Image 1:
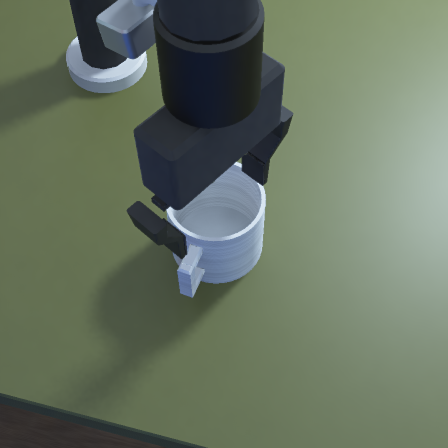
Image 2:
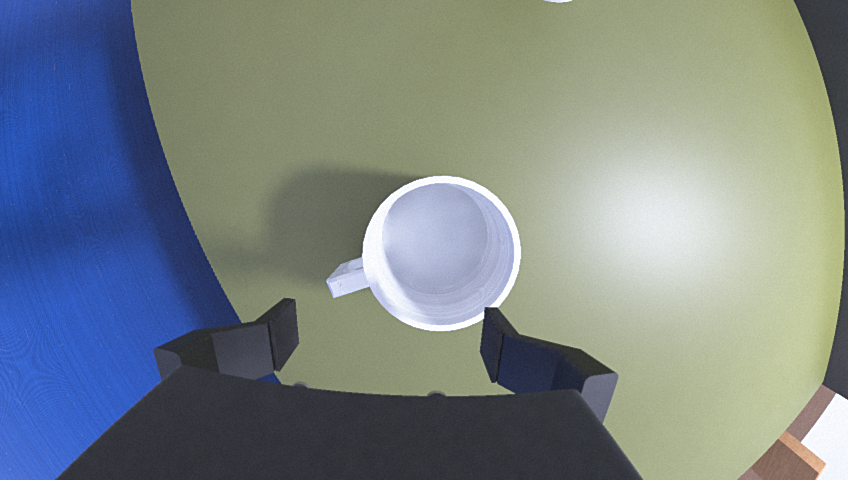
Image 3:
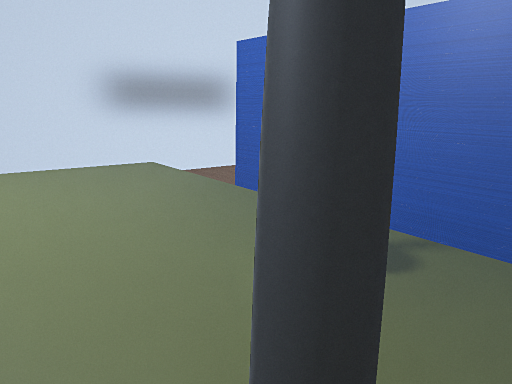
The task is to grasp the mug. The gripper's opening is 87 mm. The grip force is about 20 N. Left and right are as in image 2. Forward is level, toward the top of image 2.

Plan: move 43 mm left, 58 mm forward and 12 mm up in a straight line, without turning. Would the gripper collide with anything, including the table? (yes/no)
no
